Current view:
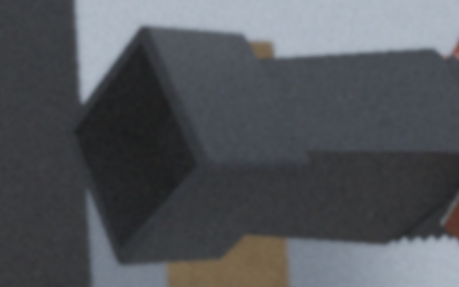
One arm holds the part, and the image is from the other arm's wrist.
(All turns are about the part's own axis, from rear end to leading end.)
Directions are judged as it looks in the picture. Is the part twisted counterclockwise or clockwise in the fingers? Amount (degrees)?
16° clockwise

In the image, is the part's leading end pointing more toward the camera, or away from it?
Toward

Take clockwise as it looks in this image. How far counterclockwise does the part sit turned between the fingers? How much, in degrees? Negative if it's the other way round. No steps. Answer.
-16
